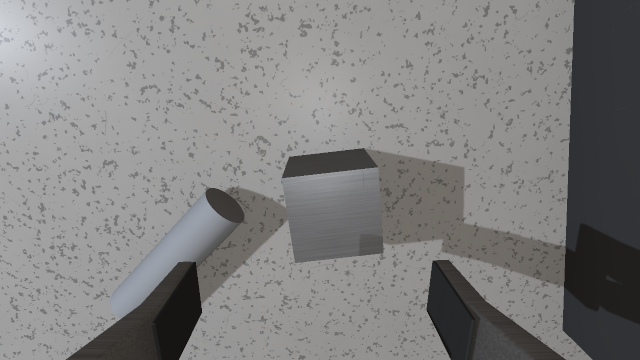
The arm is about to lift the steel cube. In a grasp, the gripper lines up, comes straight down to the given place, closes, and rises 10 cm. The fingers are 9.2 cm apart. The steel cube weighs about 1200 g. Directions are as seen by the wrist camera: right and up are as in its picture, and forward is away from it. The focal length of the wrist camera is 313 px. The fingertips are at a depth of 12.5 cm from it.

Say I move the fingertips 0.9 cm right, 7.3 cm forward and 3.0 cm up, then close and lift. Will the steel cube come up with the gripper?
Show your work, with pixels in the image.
Open fingertips: (258, 200) and (403, 199)
Their height above the table: 3.3 cm
Way in: clear.
The fingers overlap it by 2.1 cm from their tips.
Width at the pads: 5.6 cm
Once gripped, the pads press on it about 5° from head-on.
Weight: about 1200 g
Center of mass: (332, 200), 0.3 cm horizontally from the middle of where it's gripped
The pads can hold that.
Answer: Yes
